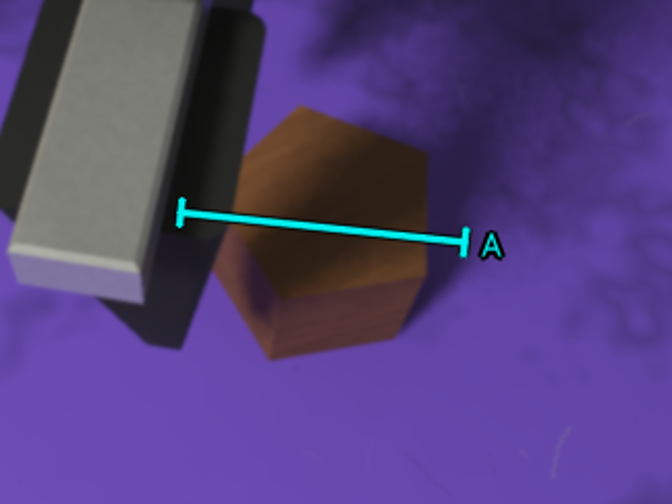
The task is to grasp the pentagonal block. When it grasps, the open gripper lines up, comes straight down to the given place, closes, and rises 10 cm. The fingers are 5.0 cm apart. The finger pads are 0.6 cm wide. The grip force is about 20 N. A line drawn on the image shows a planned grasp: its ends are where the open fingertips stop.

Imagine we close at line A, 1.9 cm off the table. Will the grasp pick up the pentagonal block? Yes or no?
Yes
